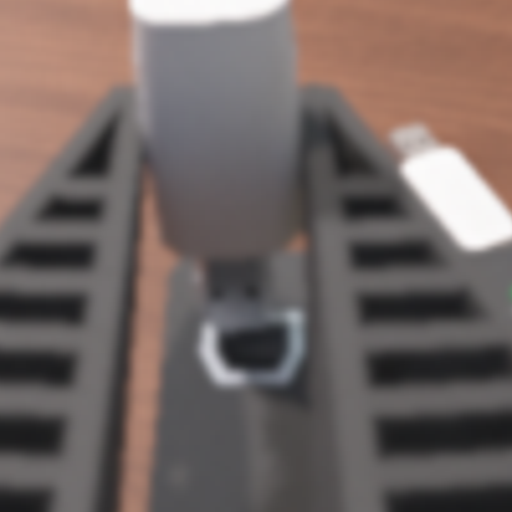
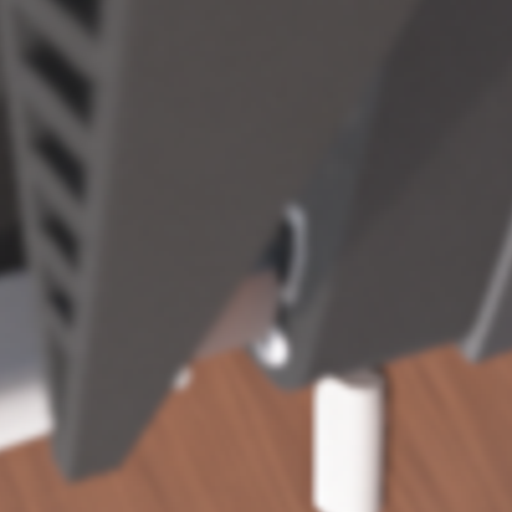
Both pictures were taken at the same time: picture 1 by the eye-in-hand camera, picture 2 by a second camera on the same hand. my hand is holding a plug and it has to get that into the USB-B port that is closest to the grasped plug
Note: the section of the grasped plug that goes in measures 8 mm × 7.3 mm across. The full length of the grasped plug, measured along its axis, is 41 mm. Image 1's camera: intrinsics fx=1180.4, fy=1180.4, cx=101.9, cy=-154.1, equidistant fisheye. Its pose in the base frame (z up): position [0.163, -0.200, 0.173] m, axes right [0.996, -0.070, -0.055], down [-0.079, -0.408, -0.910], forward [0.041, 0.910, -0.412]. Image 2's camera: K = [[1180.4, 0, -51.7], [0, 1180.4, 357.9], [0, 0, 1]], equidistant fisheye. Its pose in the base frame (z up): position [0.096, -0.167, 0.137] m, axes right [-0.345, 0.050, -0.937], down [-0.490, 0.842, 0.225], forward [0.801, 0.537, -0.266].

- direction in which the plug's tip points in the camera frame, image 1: [0.12, 0.91, 0.40]
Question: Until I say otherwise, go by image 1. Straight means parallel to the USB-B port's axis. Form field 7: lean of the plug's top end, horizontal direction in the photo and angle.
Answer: Left, 4°
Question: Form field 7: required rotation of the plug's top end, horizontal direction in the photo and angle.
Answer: Right, 4°
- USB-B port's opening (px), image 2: (272, 235)
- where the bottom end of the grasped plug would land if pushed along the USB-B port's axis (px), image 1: (236, 319)
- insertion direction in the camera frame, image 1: [0.06, 0.91, 0.41]
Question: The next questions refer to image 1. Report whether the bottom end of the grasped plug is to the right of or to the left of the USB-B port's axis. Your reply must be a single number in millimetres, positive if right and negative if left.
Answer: -1.8
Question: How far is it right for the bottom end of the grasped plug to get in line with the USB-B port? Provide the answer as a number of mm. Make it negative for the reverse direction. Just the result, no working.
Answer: +1.8
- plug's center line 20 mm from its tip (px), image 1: (225, 167)
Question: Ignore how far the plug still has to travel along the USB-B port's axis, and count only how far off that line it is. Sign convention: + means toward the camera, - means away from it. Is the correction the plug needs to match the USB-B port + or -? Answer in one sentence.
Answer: The correction is +.
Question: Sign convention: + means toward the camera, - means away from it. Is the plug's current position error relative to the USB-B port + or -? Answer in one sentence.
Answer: The error is -.
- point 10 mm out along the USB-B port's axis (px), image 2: (184, 254)
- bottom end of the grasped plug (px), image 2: (255, 282)
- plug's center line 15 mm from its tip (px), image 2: (125, 321)
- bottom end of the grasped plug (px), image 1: (237, 305)
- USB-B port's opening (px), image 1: (252, 346)
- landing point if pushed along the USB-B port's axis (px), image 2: (274, 277)
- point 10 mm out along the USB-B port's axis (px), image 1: (254, 282)
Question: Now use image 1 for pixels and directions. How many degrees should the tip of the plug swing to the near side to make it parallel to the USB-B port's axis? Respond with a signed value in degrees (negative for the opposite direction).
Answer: 0
